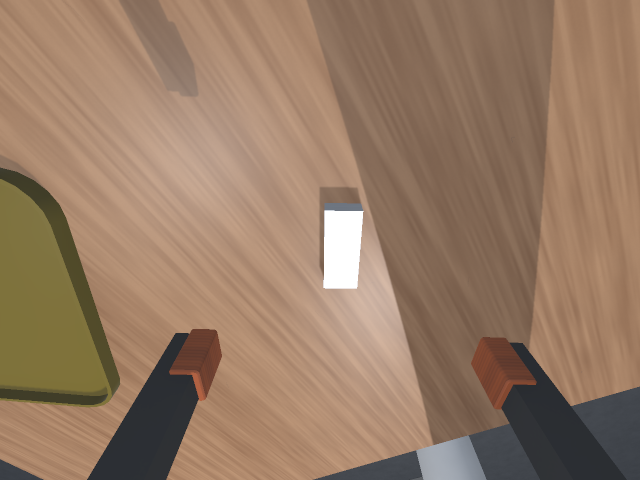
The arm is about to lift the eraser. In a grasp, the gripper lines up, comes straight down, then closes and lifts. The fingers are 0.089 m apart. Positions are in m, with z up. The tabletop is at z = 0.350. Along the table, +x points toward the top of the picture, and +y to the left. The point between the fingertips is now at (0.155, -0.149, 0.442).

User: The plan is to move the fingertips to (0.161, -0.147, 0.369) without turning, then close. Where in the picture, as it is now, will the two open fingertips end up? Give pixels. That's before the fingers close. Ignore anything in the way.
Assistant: (257, 233) and (415, 238)

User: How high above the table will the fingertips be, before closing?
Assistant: 0.019 m

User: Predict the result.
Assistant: The fingers miss it, and close on air.
